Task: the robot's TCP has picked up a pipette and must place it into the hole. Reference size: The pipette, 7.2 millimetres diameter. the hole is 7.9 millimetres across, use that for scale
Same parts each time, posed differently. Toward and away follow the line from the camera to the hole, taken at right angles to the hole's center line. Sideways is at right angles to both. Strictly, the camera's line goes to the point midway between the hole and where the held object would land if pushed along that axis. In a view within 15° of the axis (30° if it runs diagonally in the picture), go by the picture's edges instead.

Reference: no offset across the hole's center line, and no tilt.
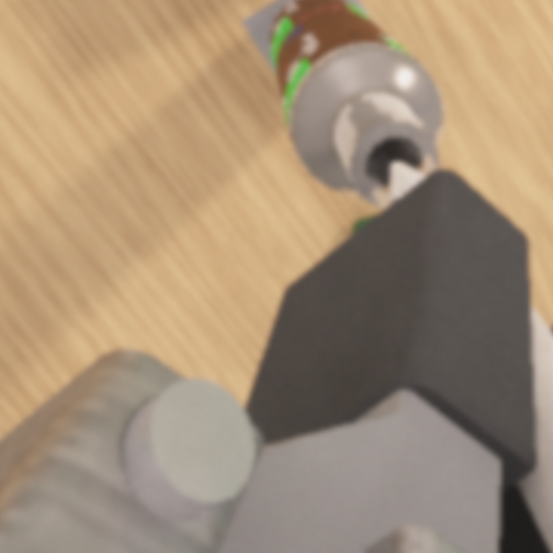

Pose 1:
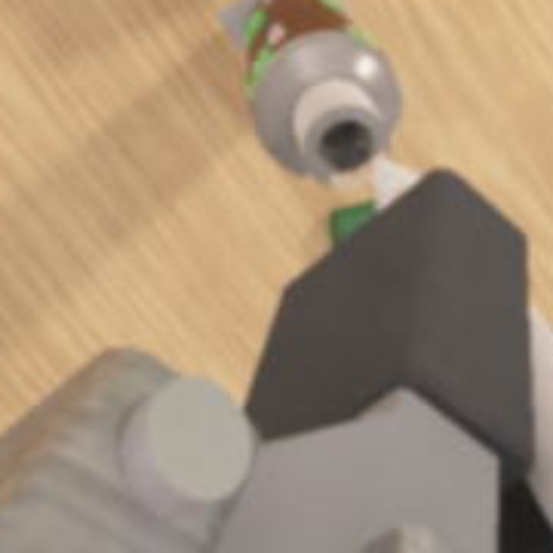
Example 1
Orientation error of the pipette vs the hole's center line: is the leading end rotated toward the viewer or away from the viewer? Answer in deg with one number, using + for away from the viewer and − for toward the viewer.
-2
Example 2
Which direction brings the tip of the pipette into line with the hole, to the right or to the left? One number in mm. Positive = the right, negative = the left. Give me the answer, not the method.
-2.8
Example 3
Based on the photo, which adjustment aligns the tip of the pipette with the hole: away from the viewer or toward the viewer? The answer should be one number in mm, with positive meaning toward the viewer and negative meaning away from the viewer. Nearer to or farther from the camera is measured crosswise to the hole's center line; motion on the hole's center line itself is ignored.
1.8
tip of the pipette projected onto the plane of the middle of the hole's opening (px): (371, 148)

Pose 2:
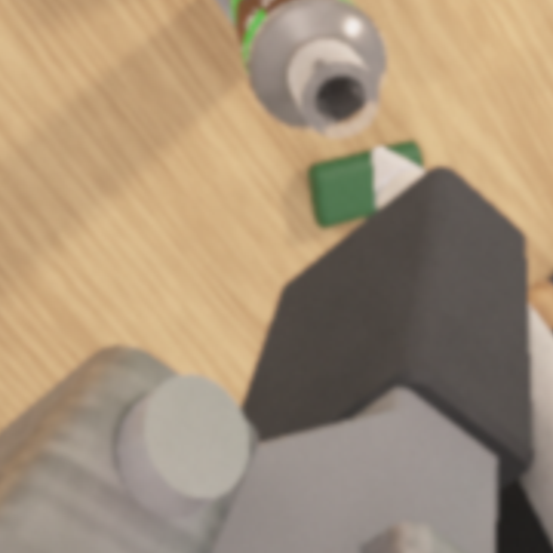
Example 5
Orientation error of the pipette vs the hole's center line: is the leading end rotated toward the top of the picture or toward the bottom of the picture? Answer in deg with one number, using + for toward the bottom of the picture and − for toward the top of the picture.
0
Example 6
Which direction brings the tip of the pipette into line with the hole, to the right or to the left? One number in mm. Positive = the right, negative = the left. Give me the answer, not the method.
-1.6
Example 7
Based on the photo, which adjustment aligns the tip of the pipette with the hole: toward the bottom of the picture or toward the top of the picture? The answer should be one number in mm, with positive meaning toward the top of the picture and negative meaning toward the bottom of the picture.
1.6
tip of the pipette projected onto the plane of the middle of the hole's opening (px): (351, 109)

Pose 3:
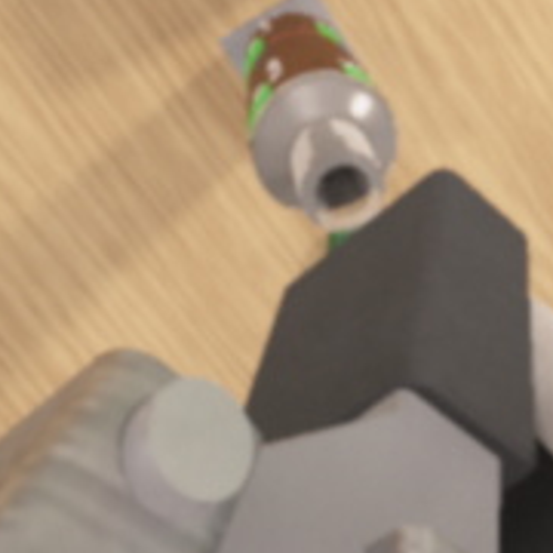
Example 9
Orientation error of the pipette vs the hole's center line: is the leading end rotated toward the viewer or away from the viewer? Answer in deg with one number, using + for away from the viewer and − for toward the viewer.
6
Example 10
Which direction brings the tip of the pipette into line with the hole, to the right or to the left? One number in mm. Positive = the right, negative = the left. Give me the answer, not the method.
-2.0
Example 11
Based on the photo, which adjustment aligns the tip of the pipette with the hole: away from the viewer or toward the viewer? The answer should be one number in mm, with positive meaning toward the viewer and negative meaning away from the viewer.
1.2
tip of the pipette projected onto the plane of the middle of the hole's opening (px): (358, 192)

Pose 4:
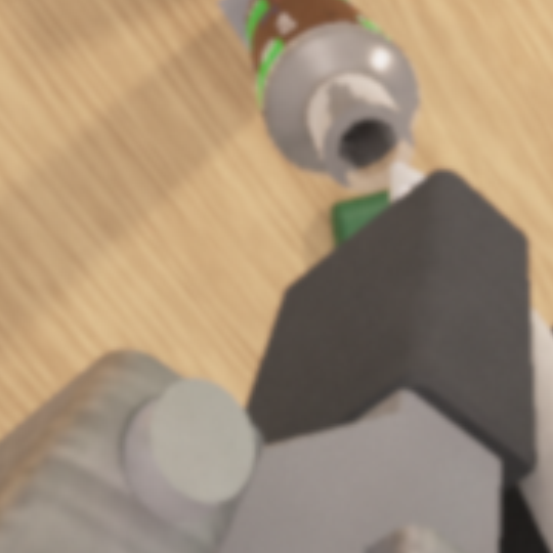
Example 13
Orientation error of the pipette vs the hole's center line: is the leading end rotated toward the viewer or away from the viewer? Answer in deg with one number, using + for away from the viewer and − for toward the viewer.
2
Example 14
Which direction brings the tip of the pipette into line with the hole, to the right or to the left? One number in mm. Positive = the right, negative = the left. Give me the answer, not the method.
-1.8
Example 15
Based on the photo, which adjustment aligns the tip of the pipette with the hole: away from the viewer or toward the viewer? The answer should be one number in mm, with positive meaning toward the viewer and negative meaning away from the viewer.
4.4
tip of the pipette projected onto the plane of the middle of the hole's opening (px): (396, 167)

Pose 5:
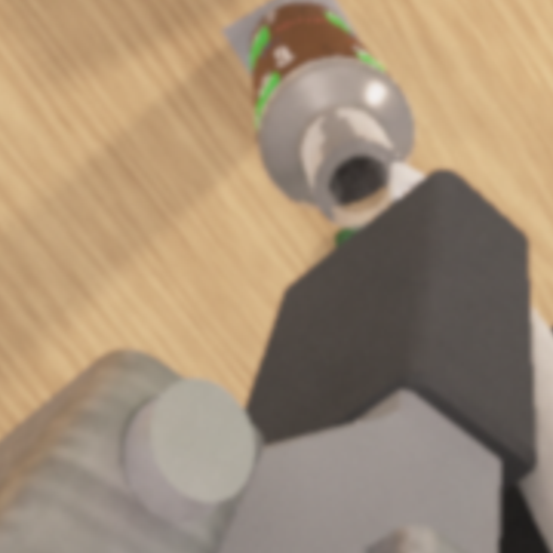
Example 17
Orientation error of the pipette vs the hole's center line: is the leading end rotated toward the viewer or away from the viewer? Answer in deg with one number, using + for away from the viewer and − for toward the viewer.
0
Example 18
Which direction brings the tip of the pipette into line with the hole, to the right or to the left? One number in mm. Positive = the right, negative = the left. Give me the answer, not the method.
-5.3
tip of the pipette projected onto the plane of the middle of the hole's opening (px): (395, 165)

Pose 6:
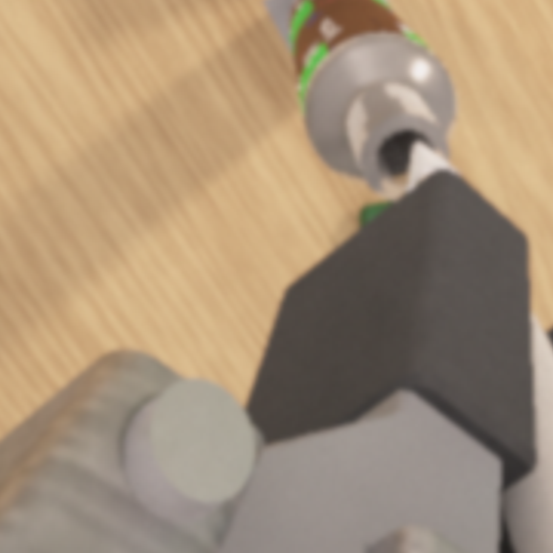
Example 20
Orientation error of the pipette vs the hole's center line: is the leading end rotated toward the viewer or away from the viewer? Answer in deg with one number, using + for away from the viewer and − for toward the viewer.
-1
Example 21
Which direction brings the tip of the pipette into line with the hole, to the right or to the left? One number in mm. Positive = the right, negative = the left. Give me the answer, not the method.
-2.1
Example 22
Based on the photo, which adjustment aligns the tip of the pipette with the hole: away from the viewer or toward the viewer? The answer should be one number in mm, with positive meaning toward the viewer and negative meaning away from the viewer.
-0.7
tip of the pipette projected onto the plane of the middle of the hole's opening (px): (417, 145)

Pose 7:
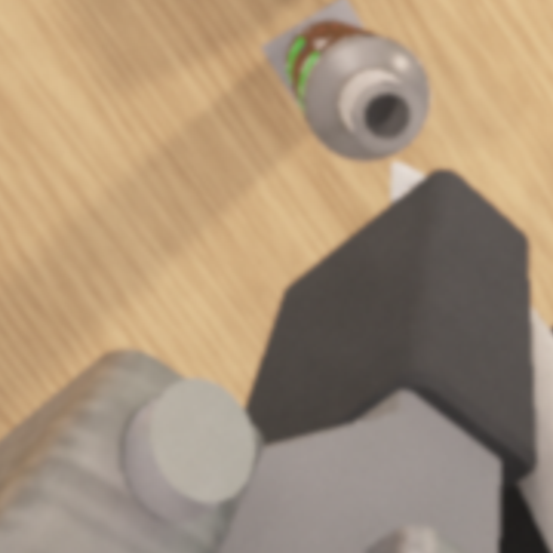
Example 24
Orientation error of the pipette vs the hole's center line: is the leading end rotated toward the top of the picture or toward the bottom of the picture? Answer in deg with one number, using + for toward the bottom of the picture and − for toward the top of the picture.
-6
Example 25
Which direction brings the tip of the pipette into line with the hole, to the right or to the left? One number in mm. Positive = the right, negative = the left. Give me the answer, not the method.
3.3
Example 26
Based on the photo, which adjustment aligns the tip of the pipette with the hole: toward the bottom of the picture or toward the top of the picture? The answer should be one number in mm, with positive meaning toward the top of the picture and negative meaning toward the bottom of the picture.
2.5
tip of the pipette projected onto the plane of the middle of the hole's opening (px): (367, 132)
